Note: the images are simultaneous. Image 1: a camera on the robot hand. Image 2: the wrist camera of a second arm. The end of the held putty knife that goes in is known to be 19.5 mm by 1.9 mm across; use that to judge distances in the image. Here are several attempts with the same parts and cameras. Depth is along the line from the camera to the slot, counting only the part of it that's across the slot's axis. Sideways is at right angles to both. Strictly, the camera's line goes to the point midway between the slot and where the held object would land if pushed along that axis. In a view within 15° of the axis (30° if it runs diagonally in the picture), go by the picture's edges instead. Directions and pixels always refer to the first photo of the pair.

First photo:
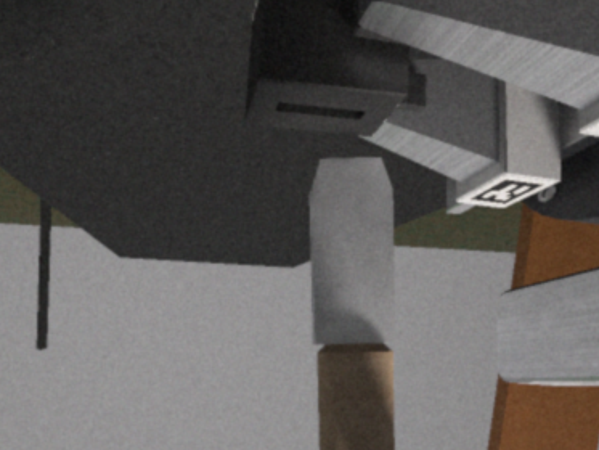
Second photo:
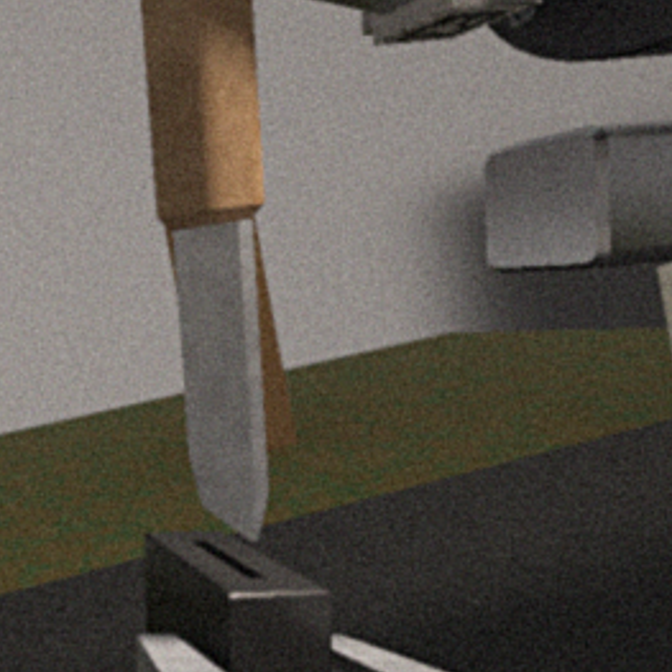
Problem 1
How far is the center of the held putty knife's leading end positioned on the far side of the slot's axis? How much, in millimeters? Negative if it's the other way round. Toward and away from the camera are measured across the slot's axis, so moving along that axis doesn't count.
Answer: 7.2

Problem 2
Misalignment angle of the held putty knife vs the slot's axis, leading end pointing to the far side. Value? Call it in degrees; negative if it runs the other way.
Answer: -9

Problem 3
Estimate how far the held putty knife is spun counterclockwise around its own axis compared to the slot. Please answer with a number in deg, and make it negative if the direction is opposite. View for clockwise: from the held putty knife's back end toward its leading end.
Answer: 1

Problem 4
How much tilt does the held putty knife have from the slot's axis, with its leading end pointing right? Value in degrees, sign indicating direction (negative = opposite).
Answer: -4
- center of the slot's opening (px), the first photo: (319, 111)
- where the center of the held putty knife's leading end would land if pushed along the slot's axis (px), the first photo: (351, 126)

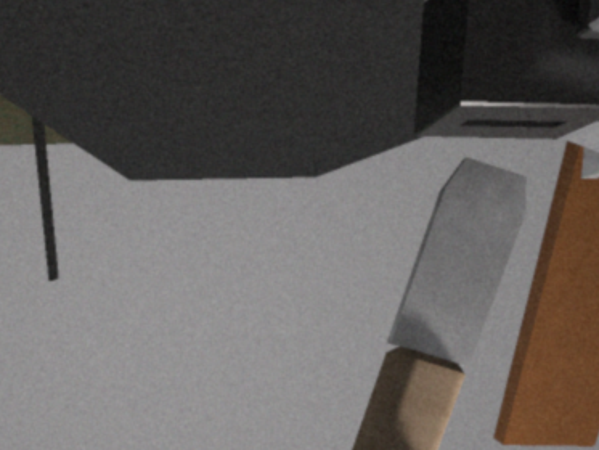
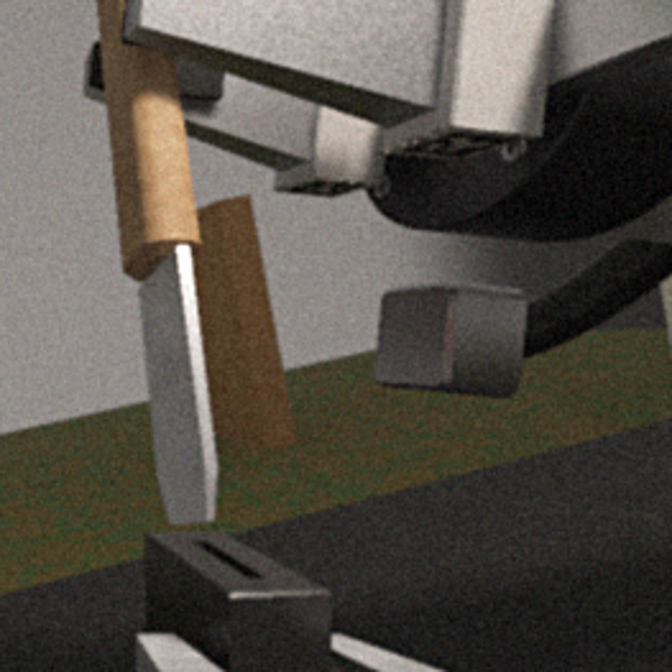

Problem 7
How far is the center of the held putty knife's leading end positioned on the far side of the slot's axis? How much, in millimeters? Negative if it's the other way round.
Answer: 6.9

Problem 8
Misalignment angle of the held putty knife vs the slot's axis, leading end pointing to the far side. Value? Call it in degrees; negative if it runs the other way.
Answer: 10

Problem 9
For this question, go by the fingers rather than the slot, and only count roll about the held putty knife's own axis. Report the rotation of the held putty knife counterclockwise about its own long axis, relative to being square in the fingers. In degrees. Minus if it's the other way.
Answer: 0

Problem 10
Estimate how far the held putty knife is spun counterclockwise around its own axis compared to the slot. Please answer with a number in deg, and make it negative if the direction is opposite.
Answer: 0

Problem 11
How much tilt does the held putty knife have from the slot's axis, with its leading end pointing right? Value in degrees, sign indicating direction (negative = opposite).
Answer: 12
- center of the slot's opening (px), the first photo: (512, 123)
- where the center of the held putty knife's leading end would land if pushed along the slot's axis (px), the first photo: (497, 137)

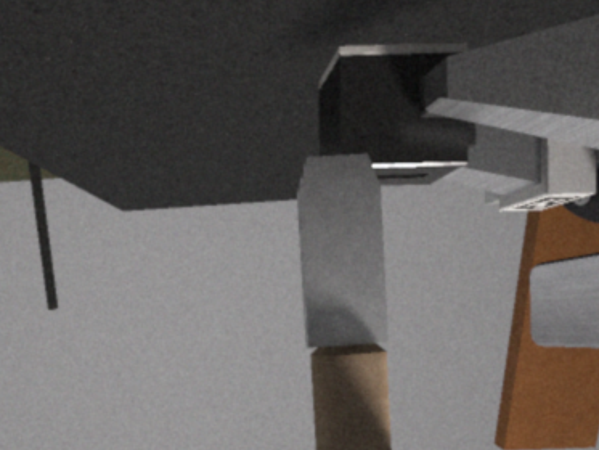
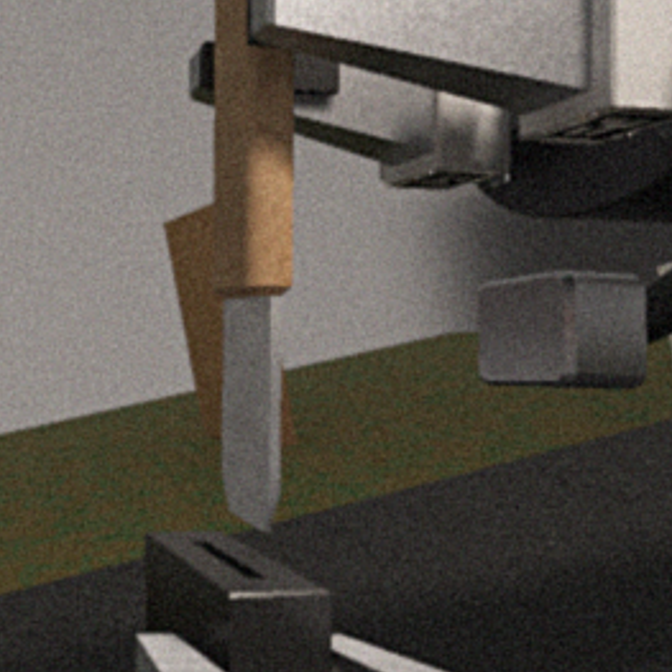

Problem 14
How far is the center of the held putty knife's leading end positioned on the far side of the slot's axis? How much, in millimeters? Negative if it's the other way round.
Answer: -23.0

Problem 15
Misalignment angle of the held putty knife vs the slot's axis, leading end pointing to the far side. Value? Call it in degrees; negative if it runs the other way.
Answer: -1

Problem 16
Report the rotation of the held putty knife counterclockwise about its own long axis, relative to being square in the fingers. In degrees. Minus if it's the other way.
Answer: -2

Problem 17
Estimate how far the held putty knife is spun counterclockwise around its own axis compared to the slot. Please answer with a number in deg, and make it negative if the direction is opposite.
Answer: -2

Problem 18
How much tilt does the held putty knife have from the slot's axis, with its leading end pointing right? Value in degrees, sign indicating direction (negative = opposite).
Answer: -2
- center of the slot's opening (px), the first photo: (388, 176)
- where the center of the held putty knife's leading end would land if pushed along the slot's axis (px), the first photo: (336, 154)
